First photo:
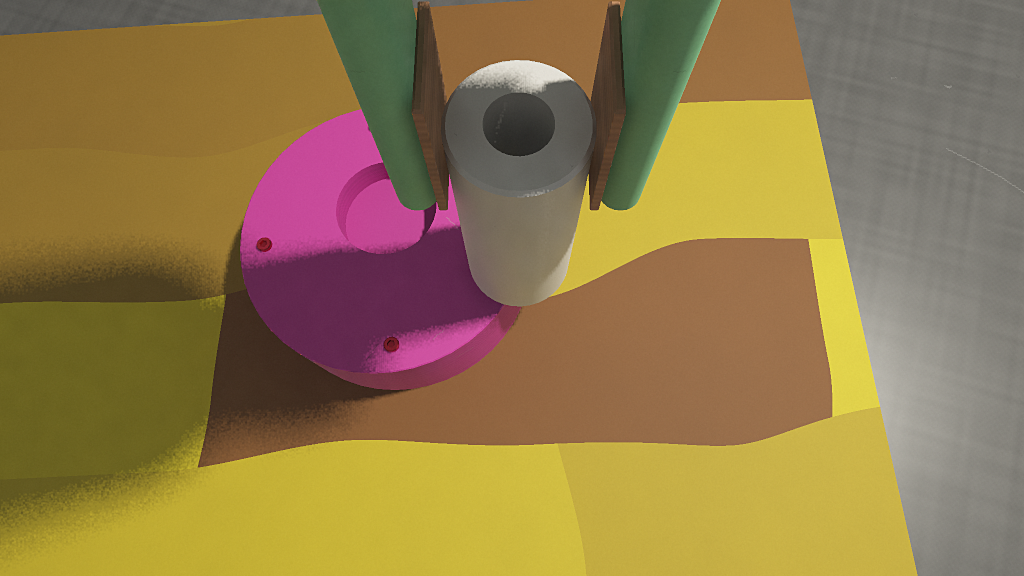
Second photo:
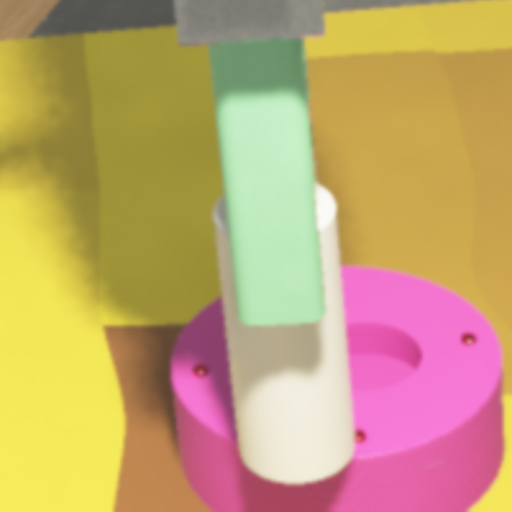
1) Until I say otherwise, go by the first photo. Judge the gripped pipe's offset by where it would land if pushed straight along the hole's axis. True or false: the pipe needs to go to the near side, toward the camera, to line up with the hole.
False

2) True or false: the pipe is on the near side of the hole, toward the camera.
True

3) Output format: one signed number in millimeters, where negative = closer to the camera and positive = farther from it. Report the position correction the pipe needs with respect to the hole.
30.5

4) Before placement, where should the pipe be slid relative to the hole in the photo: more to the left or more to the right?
It should be slid more to the left.

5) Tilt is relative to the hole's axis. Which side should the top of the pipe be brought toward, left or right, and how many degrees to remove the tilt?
Left, 2°

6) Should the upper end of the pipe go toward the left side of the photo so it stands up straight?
Yes

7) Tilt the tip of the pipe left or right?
Right
